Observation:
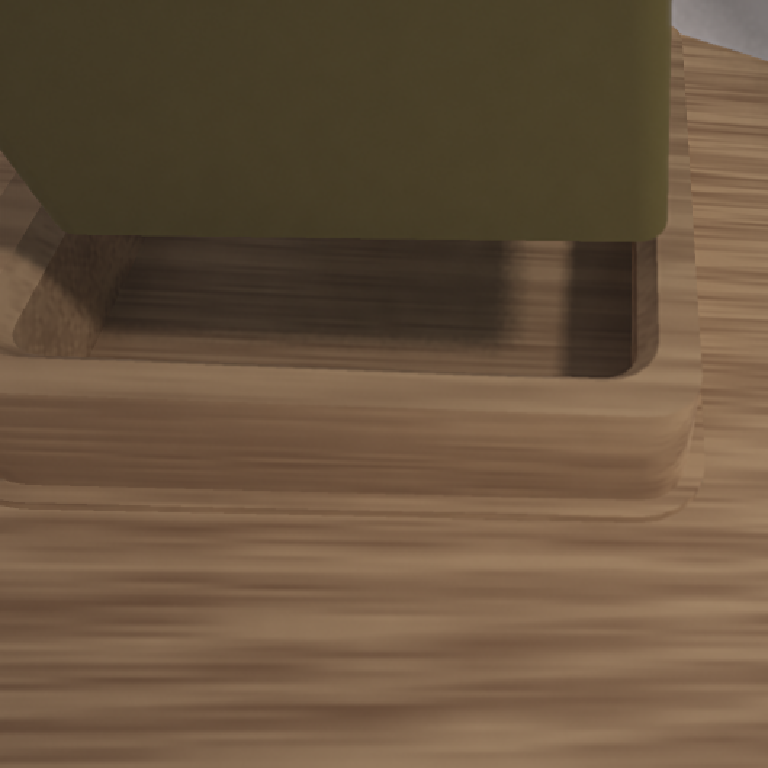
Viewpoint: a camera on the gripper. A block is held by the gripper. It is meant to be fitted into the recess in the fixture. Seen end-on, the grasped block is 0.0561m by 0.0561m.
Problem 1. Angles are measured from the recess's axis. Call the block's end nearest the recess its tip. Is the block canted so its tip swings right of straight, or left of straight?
Right

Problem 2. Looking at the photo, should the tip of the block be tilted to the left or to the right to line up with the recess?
To the left.

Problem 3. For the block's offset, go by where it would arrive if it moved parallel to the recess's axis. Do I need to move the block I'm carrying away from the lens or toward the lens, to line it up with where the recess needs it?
I need to move it toward the lens.

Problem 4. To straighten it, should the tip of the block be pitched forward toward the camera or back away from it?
The tip should be pitched forward toward the camera.

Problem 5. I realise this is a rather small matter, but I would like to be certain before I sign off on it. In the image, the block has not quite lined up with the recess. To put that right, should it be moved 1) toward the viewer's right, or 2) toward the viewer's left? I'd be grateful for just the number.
2

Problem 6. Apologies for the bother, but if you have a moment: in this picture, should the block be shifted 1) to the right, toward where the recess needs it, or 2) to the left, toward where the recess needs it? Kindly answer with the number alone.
2

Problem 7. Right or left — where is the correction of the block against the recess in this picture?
Left
